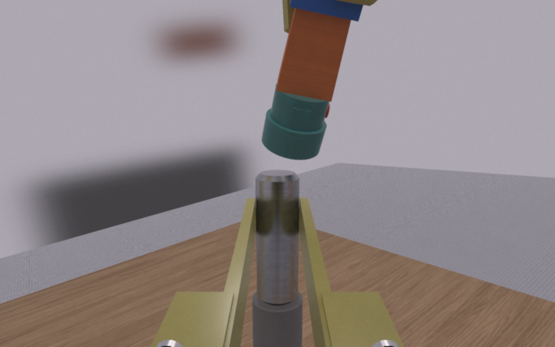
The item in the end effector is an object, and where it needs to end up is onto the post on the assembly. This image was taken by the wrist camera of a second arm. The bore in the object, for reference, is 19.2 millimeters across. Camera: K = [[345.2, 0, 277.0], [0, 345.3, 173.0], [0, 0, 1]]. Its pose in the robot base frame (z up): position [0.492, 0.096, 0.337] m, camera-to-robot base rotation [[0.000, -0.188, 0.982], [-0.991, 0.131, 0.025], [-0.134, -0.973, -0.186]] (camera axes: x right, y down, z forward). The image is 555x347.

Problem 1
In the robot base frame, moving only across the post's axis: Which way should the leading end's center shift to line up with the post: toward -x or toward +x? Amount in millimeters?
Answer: Unclear from this view: somewhere between 5 mm -x and 6 mm +x. A closer look or another angle would help.
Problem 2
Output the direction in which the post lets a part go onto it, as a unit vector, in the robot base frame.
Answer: [-0.01, 0.13, -0.99]
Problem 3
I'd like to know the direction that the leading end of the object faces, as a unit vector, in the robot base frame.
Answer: [0.38, 0.31, -0.87]
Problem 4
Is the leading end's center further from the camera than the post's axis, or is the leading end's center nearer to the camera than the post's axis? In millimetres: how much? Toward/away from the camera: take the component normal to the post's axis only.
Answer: Can't tell exactly from this view: somewhere between 3 mm nearer and 7 mm further. I'd look again from closer, or from another side.
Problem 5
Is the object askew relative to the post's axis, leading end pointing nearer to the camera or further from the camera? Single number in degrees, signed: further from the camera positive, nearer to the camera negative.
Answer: 23
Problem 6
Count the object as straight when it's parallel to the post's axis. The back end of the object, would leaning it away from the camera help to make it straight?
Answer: Yes
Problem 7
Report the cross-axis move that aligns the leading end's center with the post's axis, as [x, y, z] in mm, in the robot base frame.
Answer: [-2.2, 5.5, 0.8]
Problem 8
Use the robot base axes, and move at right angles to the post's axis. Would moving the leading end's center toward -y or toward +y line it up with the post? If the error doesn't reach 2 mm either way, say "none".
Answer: +y
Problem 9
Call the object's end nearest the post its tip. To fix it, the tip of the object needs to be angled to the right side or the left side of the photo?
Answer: It needs to be angled to the right side.
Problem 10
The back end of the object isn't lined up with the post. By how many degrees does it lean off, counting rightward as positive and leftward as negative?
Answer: +11°
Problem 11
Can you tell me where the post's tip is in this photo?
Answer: (277, 172)
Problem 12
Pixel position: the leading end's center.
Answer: (290, 144)
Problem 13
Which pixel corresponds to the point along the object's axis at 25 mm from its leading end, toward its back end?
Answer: (303, 88)
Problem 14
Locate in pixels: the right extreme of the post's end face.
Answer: (294, 172)
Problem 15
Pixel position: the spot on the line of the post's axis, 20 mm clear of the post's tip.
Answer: (277, 125)
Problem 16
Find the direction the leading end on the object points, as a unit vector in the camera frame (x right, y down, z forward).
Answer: [-0.19, 0.82, 0.55]
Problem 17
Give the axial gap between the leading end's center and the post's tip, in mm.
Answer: 12
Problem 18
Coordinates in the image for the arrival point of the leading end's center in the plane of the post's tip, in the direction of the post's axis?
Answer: (290, 171)
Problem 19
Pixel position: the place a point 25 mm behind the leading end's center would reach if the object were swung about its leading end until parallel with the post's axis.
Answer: (290, 84)
